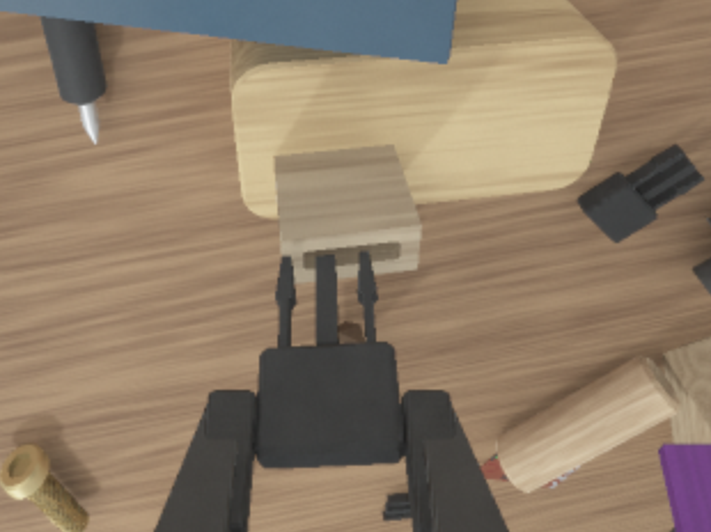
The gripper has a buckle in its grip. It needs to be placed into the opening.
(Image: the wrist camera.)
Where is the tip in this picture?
x=325, y=259
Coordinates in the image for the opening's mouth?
x=351, y=255
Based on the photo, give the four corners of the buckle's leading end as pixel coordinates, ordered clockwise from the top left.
x=281, y=256, x=369, y=250, x=369, y=263, x=283, y=268
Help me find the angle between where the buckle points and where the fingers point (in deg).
6
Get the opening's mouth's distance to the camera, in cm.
13.3 cm
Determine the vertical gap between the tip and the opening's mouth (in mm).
3.3
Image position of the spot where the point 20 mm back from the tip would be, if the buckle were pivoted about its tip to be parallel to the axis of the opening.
x=341, y=357
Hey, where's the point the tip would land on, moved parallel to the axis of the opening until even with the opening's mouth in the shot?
x=323, y=246
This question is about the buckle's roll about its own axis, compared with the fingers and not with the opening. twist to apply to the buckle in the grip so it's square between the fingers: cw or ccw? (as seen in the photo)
cw
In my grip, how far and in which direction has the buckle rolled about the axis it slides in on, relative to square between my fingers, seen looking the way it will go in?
5° counterclockwise
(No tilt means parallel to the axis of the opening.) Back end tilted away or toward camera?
away
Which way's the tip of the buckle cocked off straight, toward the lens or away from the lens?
Toward
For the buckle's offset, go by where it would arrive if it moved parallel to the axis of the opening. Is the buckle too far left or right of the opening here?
left
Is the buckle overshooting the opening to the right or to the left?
left
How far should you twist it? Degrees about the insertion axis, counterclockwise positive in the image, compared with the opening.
-4
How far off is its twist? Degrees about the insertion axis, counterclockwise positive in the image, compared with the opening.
+4
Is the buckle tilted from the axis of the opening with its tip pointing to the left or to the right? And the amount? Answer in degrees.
7° right
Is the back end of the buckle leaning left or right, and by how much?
Left, 7°
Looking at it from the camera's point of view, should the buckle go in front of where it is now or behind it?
behind
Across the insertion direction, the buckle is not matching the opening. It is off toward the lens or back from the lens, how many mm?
Toward the lens, 4.4 mm.
